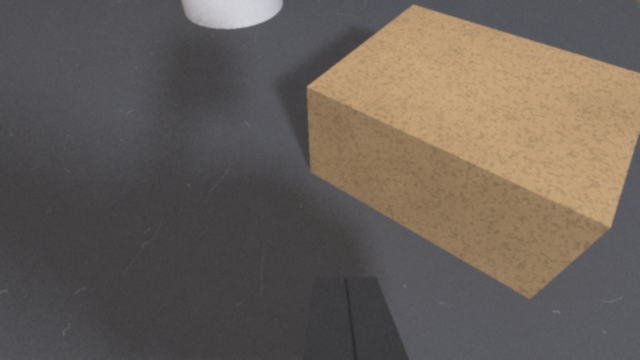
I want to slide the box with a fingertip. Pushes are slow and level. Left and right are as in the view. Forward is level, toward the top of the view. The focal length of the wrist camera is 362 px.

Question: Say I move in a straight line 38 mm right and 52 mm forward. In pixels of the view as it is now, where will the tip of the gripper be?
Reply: [431, 174]

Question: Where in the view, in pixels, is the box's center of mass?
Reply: [463, 130]

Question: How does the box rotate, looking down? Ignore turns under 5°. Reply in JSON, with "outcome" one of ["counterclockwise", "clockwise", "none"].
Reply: {"outcome": "none"}
